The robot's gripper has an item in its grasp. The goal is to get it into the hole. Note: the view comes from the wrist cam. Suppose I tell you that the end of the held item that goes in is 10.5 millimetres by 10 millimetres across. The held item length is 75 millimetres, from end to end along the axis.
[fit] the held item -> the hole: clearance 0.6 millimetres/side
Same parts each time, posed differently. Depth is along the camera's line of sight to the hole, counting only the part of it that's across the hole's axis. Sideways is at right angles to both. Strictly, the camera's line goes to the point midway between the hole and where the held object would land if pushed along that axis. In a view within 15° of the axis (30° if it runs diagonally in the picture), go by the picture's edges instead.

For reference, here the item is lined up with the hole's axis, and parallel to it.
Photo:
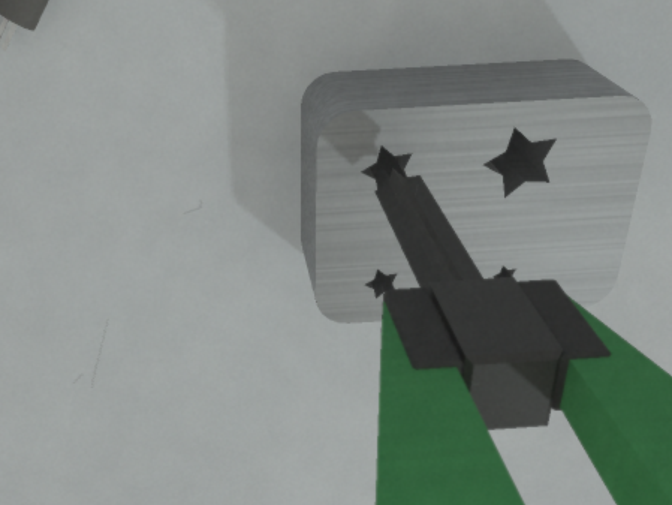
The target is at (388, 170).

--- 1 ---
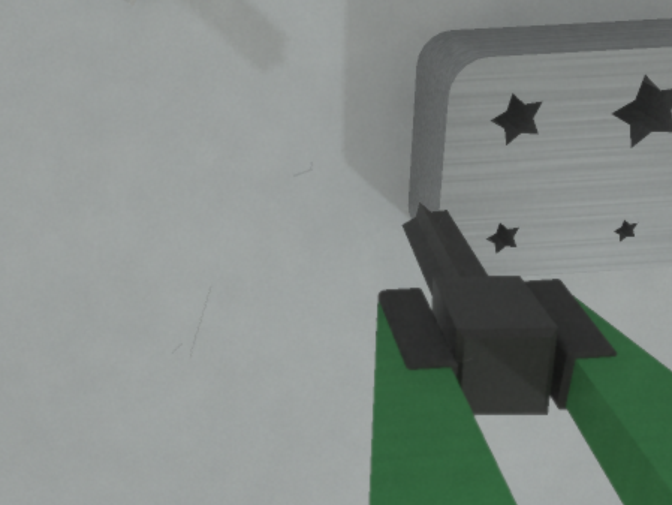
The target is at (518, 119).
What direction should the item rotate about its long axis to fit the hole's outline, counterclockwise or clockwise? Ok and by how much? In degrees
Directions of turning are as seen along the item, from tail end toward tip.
0.0°
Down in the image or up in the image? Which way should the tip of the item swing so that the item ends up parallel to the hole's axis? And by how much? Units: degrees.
up, 6.5°
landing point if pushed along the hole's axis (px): (409, 196)
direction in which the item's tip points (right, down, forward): [0.05, -0.38, 0.92]

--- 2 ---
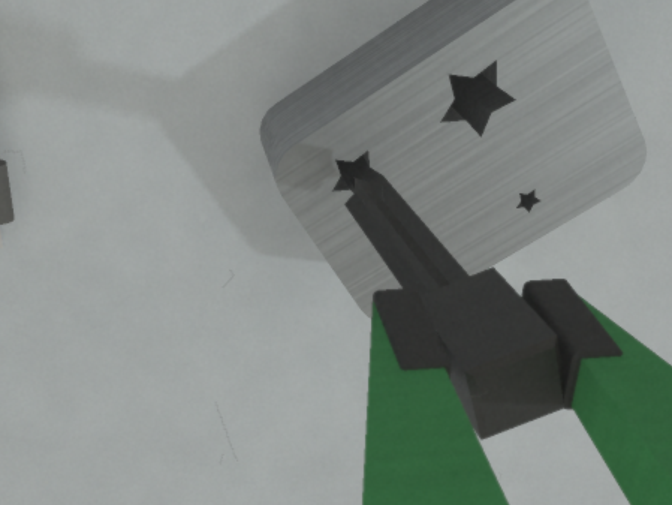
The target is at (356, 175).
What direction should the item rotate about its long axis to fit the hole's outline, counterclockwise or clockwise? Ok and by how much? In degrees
counterclockwise, 14.3°
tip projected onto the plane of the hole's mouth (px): (356, 176)
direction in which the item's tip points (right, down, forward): [-0.18, -0.50, 0.85]

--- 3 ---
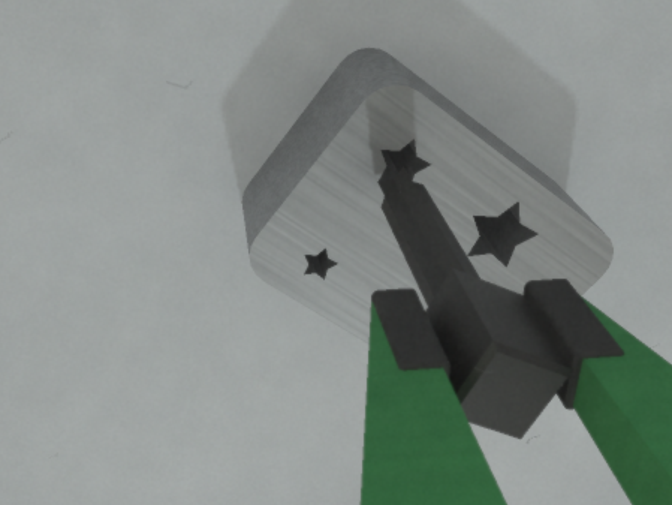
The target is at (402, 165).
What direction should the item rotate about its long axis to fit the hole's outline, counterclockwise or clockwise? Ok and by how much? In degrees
clockwise, 12.1°
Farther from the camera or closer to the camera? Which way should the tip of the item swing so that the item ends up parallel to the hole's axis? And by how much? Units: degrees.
0.0°
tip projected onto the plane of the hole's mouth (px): (393, 179)
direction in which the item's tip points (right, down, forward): [-0.06, -0.52, 0.85]

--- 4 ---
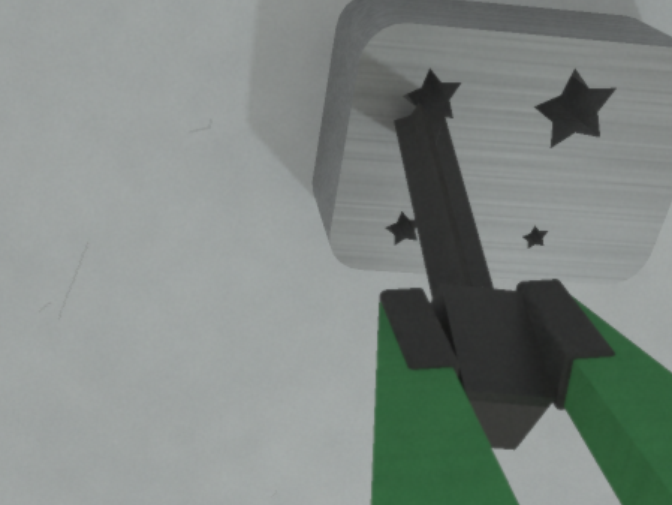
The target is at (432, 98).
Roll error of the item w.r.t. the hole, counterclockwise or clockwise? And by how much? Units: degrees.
clockwise, 3.1°
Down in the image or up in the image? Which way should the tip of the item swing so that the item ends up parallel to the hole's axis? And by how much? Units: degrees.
down, 17.6°
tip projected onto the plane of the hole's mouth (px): (415, 118)
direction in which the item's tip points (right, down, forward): [-0.02, -0.76, 0.65]

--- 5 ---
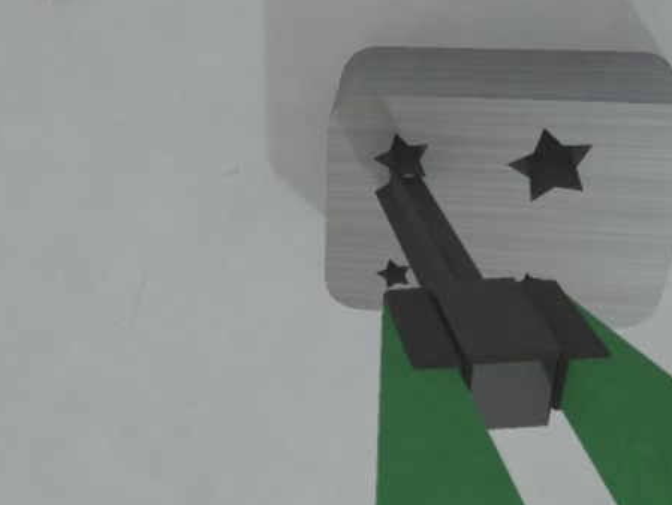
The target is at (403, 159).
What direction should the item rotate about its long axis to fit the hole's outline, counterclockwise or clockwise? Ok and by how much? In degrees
0.0°
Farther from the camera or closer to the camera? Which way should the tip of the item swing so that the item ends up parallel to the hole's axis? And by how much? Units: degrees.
closer, 4.5°
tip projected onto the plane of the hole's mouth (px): (399, 181)
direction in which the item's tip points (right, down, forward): [-0.06, -0.52, 0.85]

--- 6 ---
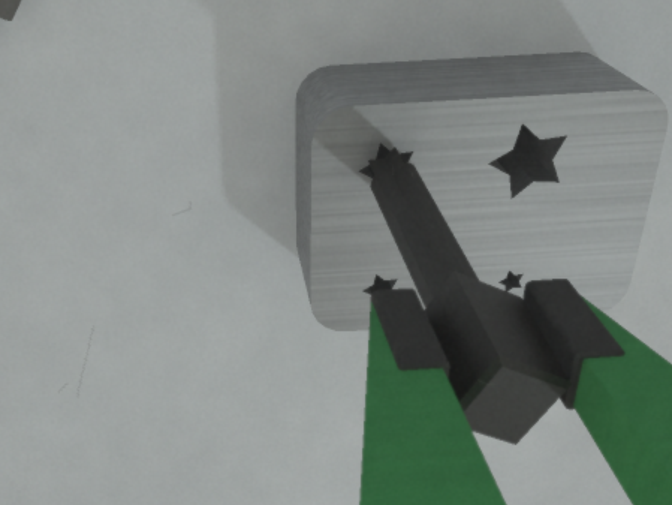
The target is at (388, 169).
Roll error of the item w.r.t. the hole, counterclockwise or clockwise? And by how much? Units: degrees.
clockwise, 28.2°
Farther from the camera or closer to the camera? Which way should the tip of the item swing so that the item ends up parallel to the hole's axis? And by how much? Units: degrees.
farther, 6.0°
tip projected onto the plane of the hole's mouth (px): (388, 168)
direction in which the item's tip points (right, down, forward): [-0.10, -0.60, 0.79]

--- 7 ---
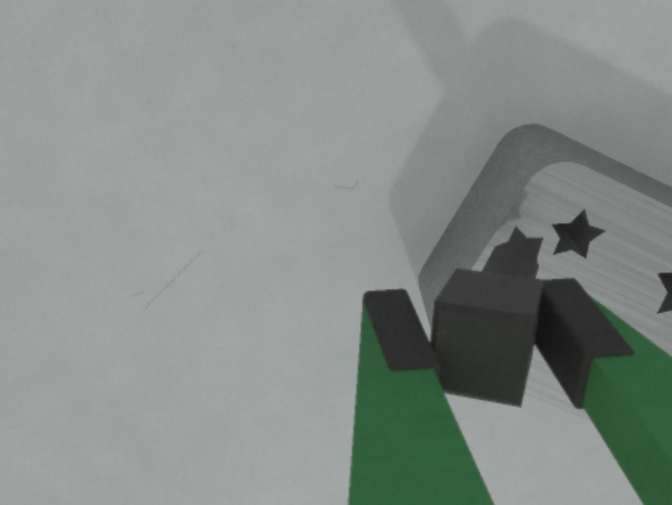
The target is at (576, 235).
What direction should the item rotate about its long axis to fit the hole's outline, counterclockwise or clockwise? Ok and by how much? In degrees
clockwise, 24.0°
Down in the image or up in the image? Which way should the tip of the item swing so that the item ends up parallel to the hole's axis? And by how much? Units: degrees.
up, 10.1°
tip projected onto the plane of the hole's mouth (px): (513, 236)
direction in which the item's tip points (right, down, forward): [0.38, -0.27, 0.89]
